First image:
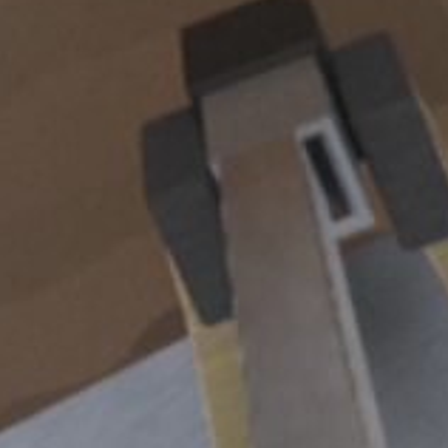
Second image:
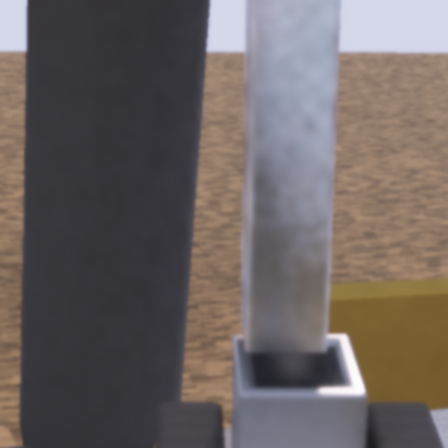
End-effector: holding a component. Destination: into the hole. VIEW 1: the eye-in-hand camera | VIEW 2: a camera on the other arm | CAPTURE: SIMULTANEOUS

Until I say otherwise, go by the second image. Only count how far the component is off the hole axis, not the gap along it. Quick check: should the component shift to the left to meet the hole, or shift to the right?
It should shift to the right.
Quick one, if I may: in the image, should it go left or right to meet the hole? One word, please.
right
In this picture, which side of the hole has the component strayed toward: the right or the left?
It has strayed toward the left.
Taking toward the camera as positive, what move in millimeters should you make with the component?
3.2 mm
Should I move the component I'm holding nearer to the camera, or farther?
I should move it nearer.
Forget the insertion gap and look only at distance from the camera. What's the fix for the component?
Move it toward the camera.
